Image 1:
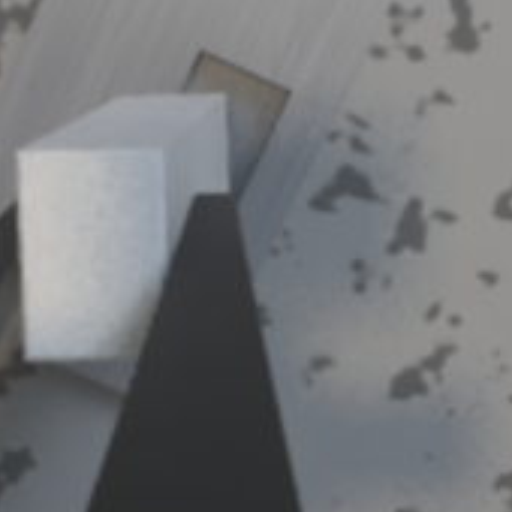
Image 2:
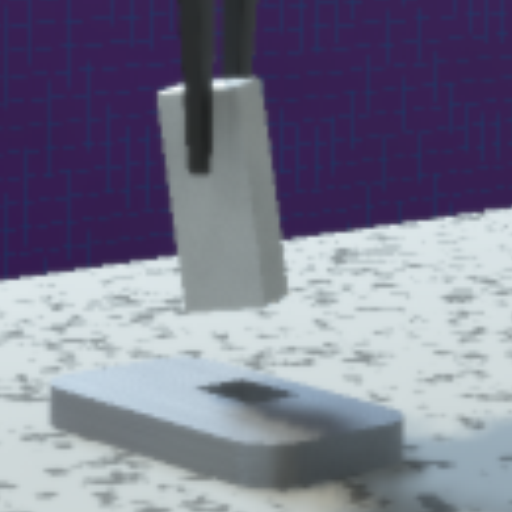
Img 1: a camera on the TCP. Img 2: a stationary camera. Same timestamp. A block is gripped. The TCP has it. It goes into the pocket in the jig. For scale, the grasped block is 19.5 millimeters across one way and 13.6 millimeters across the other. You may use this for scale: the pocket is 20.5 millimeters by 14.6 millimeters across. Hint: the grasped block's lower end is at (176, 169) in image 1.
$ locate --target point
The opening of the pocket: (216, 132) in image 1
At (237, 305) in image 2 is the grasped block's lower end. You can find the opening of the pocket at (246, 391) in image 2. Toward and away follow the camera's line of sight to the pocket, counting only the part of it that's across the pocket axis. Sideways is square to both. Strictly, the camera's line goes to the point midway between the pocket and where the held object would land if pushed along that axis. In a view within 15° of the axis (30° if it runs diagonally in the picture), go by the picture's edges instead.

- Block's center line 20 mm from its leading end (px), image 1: (149, 197)
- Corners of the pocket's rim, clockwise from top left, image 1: (200, 48), (292, 91), (233, 213), (142, 172)
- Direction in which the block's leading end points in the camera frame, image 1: [0.03, -0.05, 1.00]
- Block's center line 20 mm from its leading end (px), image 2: (226, 216)
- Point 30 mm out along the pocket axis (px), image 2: (248, 259)
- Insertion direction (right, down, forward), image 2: [-0.02, 1.00, 0.04]
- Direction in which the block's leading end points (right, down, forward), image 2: [0.13, 0.99, 0.02]
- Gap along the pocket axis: 20.1 mm
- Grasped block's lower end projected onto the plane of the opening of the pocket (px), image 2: (236, 394)
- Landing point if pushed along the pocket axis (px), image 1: (192, 127)
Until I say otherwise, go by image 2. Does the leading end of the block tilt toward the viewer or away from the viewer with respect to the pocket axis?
Toward
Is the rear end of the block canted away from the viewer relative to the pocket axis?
Yes
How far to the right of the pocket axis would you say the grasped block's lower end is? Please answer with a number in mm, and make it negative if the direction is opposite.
-2.2
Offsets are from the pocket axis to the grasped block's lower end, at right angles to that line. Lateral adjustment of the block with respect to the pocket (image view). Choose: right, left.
Right
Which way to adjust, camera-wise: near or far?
Far.
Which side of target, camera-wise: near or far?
Near.
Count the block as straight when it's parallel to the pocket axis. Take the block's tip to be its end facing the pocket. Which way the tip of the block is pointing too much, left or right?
It points too much to the right.
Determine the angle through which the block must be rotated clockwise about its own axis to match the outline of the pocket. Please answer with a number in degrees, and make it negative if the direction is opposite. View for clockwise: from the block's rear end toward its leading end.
27
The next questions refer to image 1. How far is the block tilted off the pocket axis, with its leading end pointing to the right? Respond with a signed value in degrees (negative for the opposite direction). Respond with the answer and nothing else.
5
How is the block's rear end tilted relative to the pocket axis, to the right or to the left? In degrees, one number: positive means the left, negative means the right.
5
